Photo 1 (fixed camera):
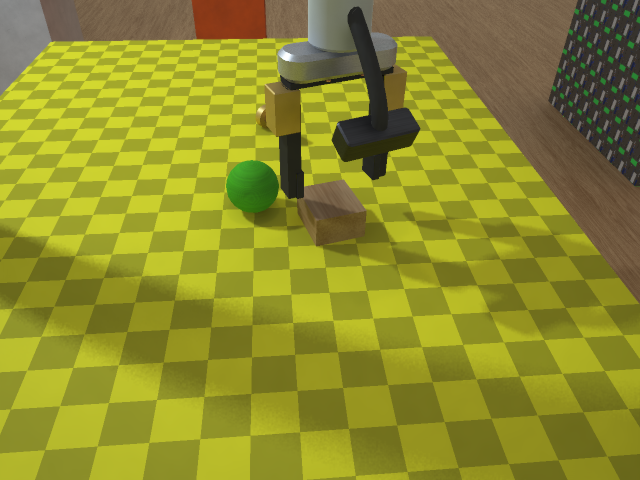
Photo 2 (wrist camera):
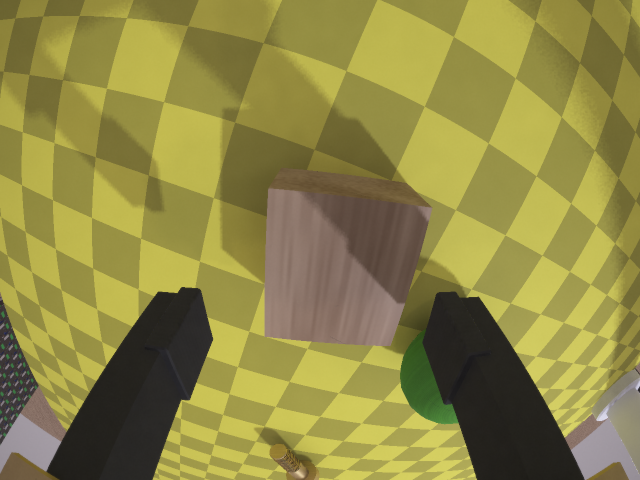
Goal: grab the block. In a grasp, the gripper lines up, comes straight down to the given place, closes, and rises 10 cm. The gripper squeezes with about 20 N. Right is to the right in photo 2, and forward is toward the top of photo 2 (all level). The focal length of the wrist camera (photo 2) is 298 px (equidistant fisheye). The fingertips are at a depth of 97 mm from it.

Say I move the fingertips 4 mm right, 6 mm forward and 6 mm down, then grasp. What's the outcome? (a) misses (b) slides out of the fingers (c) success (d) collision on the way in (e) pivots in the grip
a

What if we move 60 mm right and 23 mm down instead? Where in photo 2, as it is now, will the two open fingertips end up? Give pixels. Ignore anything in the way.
(371, 281) and (525, 277)

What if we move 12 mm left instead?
(178, 313) and (397, 321)

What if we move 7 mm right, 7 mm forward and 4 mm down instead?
(224, 293) and (446, 295)

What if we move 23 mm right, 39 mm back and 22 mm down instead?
(285, 350) and (442, 347)

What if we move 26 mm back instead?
(222, 364) and (414, 367)

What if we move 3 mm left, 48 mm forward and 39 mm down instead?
(214, 156) and (407, 158)
